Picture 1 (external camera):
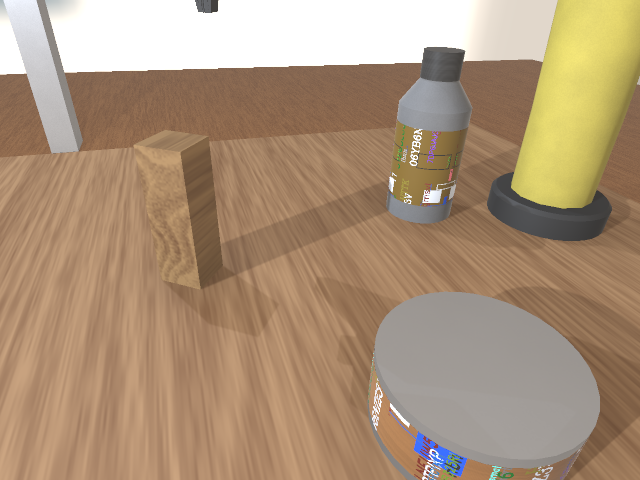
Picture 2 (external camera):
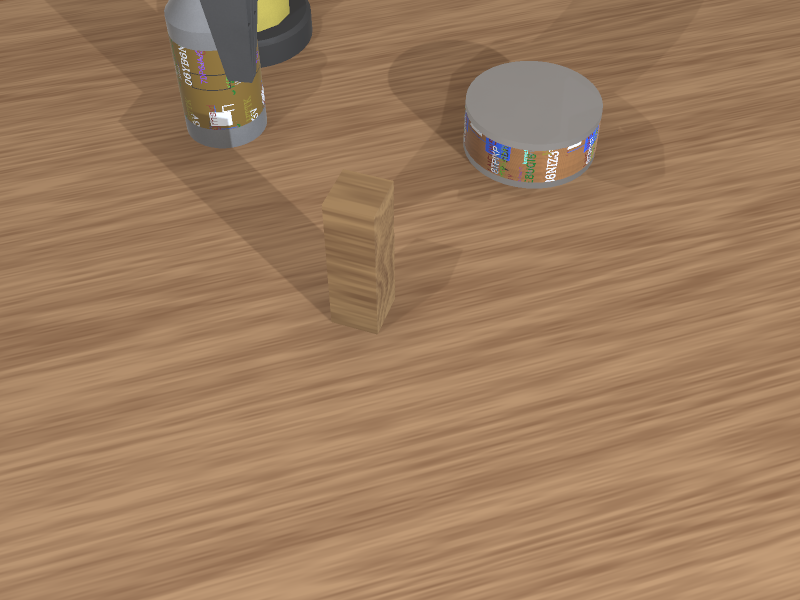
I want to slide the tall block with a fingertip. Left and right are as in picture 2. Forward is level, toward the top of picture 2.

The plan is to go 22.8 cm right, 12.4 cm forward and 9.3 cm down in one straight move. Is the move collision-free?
Yes.
